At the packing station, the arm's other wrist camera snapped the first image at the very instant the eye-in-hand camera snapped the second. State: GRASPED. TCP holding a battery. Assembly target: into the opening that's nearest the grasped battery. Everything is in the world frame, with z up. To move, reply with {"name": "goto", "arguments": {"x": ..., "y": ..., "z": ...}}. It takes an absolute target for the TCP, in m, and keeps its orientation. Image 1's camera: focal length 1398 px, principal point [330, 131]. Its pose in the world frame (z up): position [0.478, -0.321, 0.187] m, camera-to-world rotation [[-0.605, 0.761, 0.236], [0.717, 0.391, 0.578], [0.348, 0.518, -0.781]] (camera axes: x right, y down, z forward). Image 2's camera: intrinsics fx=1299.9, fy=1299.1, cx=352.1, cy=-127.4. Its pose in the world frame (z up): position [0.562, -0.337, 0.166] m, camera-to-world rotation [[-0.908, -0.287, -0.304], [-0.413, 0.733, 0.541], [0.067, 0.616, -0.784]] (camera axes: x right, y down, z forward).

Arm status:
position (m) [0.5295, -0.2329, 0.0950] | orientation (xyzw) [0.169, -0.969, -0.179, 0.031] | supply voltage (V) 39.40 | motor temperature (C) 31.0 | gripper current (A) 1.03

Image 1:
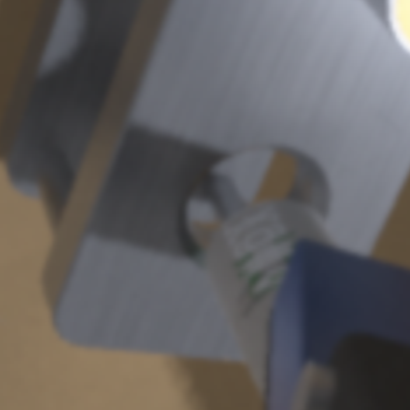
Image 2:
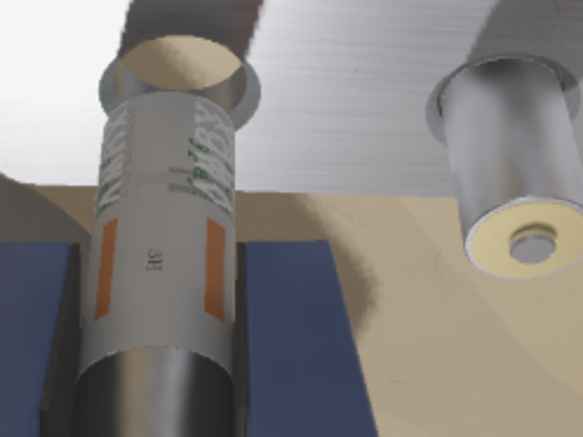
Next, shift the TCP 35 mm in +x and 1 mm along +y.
{"name": "goto", "arguments": {"x": 0.5645, "y": -0.2319, "z": 0.0950}}
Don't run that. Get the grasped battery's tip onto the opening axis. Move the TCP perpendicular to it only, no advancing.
{"name": "goto", "arguments": {"x": 0.5285, "y": -0.2328, "z": 0.0950}}
